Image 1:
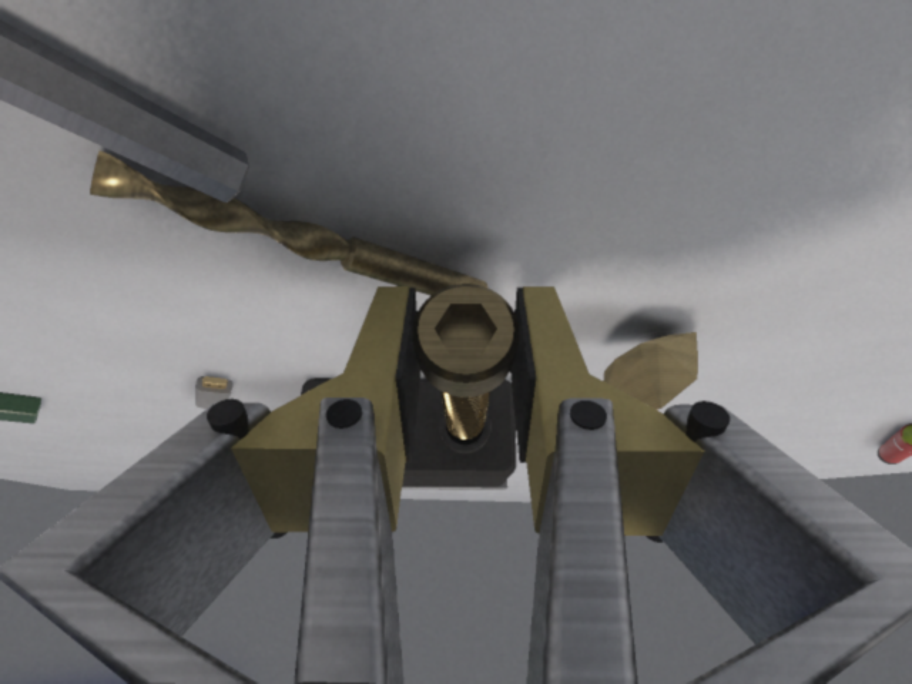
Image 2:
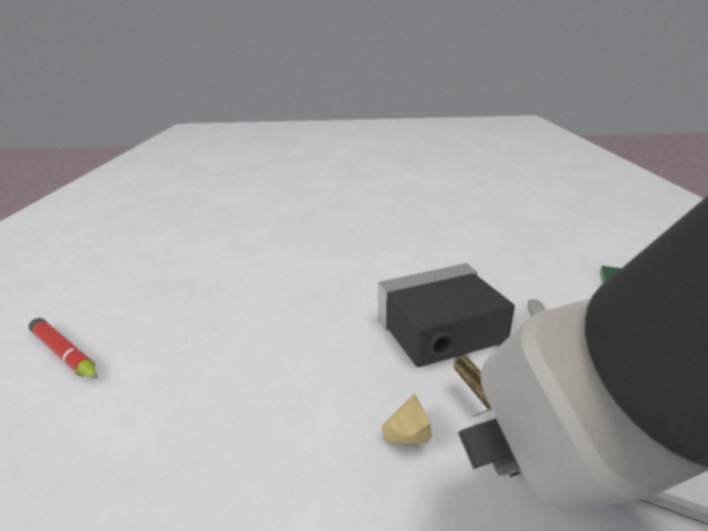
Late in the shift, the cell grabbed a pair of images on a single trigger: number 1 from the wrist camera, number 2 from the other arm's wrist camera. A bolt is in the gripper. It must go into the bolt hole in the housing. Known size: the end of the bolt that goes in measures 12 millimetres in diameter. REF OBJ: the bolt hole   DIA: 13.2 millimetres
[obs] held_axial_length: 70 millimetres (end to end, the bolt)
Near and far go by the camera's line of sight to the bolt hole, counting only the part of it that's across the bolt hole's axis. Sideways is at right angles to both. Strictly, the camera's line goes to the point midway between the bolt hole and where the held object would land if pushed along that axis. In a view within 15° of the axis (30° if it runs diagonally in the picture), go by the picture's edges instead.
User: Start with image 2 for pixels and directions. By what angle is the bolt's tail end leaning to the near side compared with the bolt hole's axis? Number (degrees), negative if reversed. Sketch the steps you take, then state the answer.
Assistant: If it were straight, the bolt would be seen about 52° from end-on
It's seen about 53° from end-on
Its tail end leans 53 - 52 = 1° to the far side, so its tip points to the near side
=> -1

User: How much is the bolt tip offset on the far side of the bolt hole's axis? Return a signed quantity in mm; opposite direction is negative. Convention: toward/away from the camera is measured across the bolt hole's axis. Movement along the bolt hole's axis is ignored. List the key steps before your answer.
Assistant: Tip at (460, 362), bolt hole at (443, 345)
Gap along the axis ≈ 21.5 mm
Pushed straight in, it lands at (443, 342)
Its miss has a component of 2.2 px to the near side
Scale that way ≈ 1.02 px/mm
Offset = 2.2 / 1.02 = 2.2 mm
=> -2.2

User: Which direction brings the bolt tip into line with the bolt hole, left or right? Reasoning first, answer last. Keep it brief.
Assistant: Tip at (460, 362), bolt hole at (443, 345)
Gap along the axis ≈ 21.5 mm
Pushed straight in, it lands at (443, 342)
Its miss has a component of 2.0 px right
Scale that way ≈ 1.5 px/mm
Offset = 2.0 / 1.5 = 1.3 mm
=> Left

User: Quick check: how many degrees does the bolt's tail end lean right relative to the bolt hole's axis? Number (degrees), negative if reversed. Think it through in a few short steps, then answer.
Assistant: Tip at (460, 362)
20 mm back along its center line: (479, 384)
If it were straight, that would be at (479, 383)
The difference has a component of 0.5 px left
At about 1.7 px/mm, that's 0.5 / 1.7 = 0.3 mm
Its tail end leans asin(0.3 / 20) = 1° that way, so its tip points right
=> -1
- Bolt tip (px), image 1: (465, 420)
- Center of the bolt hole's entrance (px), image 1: (464, 425)
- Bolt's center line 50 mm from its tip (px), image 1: (465, 366)
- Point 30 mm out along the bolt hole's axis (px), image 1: (464, 405)
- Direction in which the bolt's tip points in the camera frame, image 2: [-0.35, -0.46, 0.82]
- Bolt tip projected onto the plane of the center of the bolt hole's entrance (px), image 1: (465, 432)
